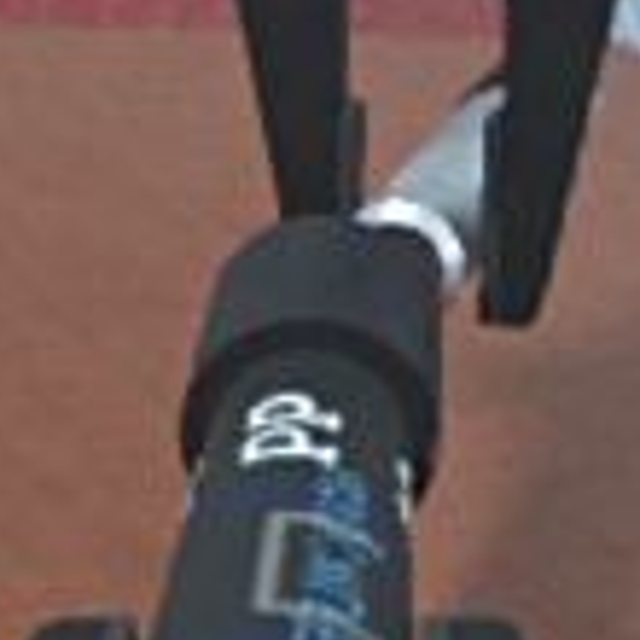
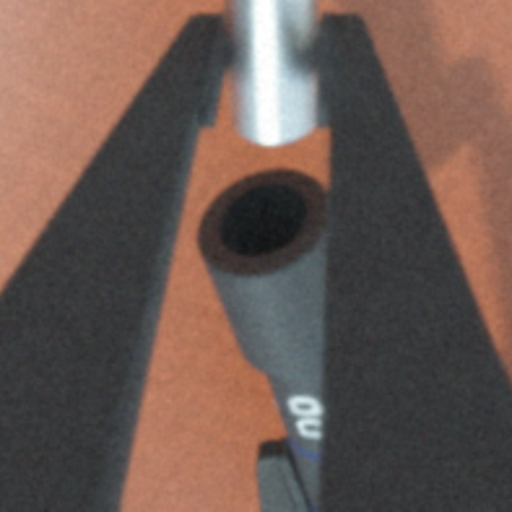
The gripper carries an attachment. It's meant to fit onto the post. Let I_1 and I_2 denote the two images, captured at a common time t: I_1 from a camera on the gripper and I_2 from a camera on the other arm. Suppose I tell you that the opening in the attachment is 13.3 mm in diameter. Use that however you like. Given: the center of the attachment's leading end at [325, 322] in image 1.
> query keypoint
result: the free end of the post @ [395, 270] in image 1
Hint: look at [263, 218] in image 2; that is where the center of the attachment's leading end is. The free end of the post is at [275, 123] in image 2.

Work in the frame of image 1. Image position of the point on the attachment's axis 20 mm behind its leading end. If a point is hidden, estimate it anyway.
[311, 428]
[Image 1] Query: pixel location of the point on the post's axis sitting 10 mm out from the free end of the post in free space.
[369, 301]
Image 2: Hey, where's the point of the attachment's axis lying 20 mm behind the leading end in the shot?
[295, 309]
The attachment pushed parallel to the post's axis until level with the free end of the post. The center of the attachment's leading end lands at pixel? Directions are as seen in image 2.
[259, 122]
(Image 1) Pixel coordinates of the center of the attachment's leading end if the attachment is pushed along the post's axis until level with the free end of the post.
[371, 270]
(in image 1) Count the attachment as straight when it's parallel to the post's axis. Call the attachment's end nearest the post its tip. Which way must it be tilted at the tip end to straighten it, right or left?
right
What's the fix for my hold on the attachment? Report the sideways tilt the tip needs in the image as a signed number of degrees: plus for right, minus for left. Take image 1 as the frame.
12°
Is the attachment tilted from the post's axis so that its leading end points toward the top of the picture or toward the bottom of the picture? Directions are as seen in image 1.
Up
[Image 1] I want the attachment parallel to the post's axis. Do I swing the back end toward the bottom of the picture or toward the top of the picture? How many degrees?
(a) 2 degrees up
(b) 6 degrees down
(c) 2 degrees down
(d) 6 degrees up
d
